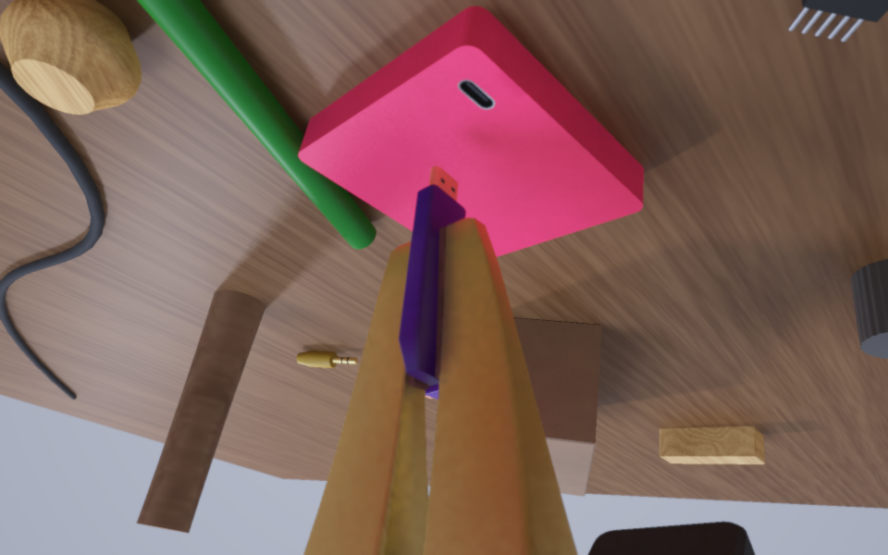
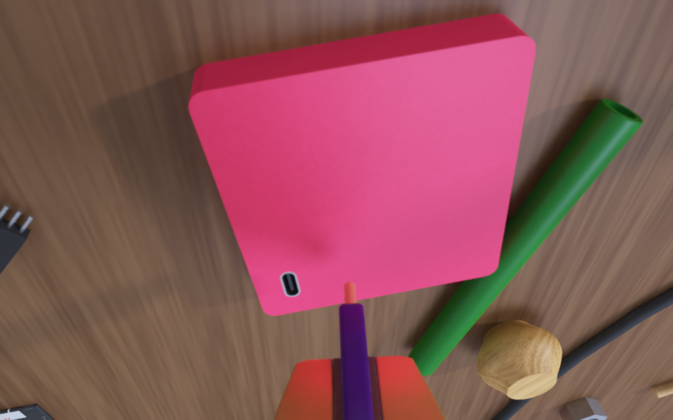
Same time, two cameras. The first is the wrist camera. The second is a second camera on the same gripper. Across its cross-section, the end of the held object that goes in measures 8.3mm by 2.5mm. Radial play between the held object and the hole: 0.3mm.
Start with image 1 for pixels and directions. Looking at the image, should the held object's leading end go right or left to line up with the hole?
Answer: right

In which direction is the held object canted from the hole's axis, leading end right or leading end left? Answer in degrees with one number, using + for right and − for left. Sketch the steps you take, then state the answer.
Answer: Leading end at (444, 175)
30 mm back along its center line: (433, 291)
If it were straight, that would be at (421, 295)
The difference has a component of 11.0 px right
At about 4.95 px/mm, that's 11.0 / 4.95 = 2.2 mm
Its rear end leans asin(2.2 / 30) = 4° that way, so its leading end points left
=> -4

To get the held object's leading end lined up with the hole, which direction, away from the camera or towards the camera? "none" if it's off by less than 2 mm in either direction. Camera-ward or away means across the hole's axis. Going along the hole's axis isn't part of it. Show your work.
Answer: Image 1: leading end at (444, 175), hole at (476, 94)
Image 2: leading end at (349, 292), hole at (290, 284)
Let g be the gap along the axis, d the offset away from image 1's camera, and s the offset to the right in image 1
s ≈ -3.5 mm
In image 1 it looks 18.5 mm out along the axis: 0.73 g + 0.68 d + 0.01 s = 18.5
In image 2 it looks 3.2 mm out along the axis: 0.77 g - 0.46 d - 0.44 s = 3.2
Solving: g = 11.2 mm, d = 15.2 mm
=> towards

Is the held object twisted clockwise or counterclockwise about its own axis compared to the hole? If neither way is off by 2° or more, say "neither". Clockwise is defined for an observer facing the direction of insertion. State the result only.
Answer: clockwise

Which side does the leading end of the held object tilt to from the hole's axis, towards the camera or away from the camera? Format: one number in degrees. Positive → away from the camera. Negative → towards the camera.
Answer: 5

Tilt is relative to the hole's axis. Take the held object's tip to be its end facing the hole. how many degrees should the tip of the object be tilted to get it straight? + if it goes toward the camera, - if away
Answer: +5°

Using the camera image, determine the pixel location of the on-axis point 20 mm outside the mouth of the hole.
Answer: (462, 170)

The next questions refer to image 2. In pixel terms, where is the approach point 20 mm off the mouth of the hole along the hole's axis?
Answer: (296, 354)

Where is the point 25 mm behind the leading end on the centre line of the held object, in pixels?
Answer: (356, 400)

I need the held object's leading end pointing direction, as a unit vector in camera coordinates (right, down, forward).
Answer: [-0.03, -0.67, 0.74]

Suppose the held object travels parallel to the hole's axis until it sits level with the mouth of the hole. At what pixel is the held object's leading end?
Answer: (342, 256)

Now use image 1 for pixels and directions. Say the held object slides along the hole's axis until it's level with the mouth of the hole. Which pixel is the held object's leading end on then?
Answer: (452, 136)

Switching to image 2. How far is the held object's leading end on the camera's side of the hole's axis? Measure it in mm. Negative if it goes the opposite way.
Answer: 7.5

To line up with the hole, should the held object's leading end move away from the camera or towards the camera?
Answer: away
